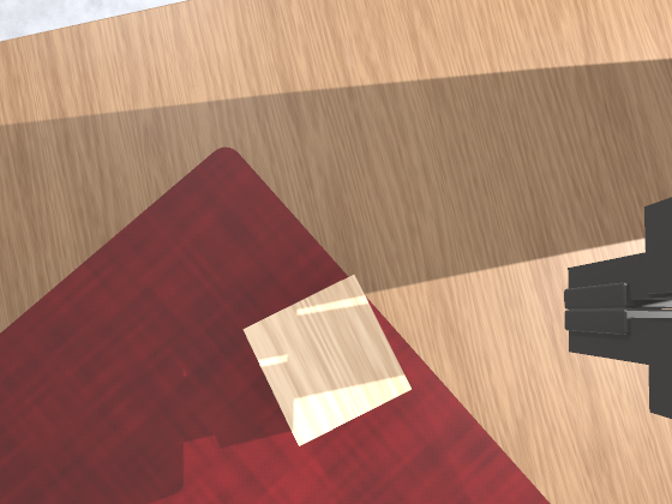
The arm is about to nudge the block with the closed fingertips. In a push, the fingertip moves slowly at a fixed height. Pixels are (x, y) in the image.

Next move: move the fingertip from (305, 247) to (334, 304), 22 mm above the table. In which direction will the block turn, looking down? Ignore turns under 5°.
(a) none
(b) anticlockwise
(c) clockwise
c
